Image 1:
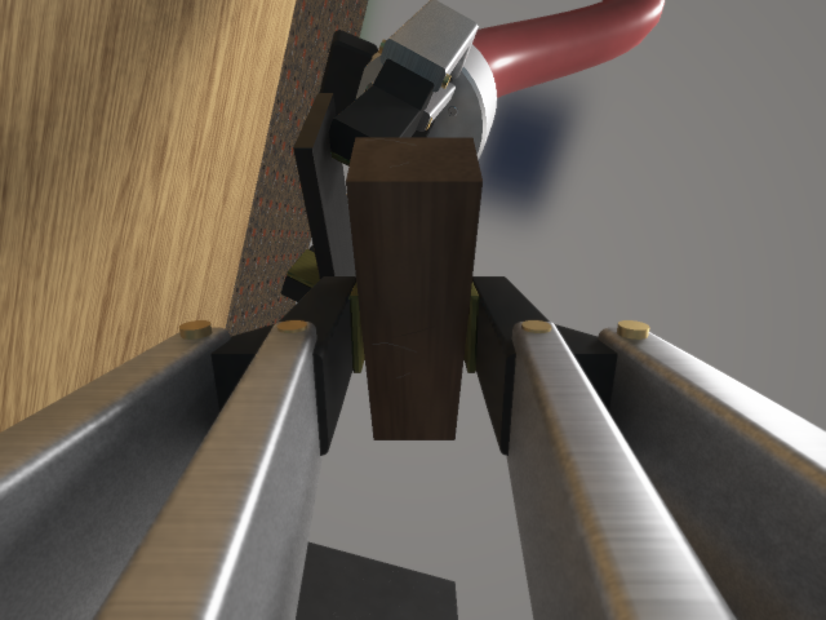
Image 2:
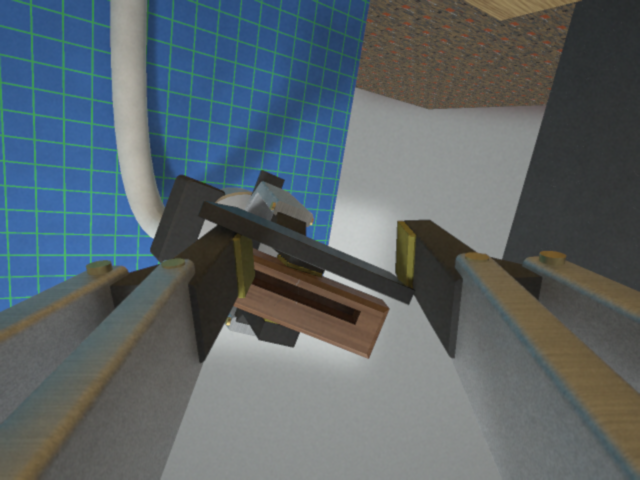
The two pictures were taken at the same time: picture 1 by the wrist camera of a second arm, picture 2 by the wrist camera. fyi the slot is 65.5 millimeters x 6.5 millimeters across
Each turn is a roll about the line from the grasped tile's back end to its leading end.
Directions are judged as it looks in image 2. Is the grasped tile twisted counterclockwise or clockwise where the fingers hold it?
Clockwise
